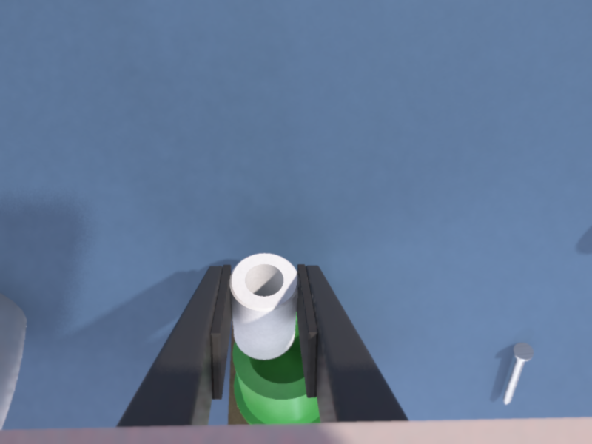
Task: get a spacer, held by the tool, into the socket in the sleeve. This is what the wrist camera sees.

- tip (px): (264, 331)
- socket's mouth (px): (283, 350)
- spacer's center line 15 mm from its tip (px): (264, 297)
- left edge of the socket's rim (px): (248, 356)
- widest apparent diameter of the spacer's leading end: 61 px
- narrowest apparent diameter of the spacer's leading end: 54 px
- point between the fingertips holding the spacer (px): (264, 290)
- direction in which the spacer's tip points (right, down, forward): [-0.04, 0.64, 0.77]
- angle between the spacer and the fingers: 56.1 degrees
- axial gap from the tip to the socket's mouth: 2 mm
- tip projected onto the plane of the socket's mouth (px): (265, 336)

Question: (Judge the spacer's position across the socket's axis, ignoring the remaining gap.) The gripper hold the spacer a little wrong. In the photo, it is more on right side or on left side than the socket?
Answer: Left side

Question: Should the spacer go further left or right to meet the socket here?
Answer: right

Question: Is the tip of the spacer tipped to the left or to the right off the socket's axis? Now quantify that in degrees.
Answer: 4.8 degrees left

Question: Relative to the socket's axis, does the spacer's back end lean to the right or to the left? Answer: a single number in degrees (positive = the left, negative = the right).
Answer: -4.8

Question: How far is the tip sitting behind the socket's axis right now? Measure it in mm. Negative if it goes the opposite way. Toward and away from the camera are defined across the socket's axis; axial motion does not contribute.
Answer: 4

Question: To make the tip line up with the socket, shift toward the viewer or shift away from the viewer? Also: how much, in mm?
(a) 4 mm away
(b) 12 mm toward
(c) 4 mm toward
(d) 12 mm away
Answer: c
